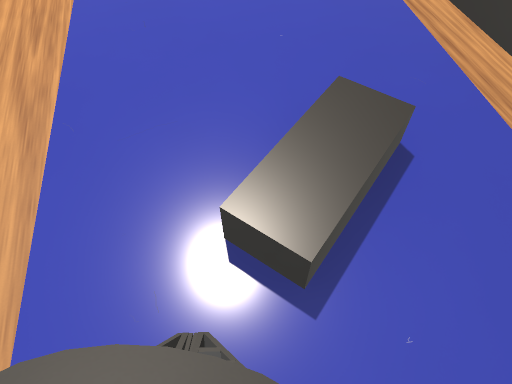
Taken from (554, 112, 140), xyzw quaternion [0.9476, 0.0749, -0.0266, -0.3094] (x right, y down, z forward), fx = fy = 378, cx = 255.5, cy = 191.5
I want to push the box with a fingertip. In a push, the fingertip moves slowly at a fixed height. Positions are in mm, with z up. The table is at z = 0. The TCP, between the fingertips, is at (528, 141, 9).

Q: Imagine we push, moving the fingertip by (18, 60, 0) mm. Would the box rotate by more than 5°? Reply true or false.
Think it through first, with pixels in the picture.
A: The push goes from (194, 343) to (271, 203).
In the picture, it goes mostly up.
The center of mass is at (323, 169). Projected to the push's height, it's at (322, 173).
The push's line passes left of the center of mass.
Pushing up, left of the center of mass, turns it clockwise.
Answer: true
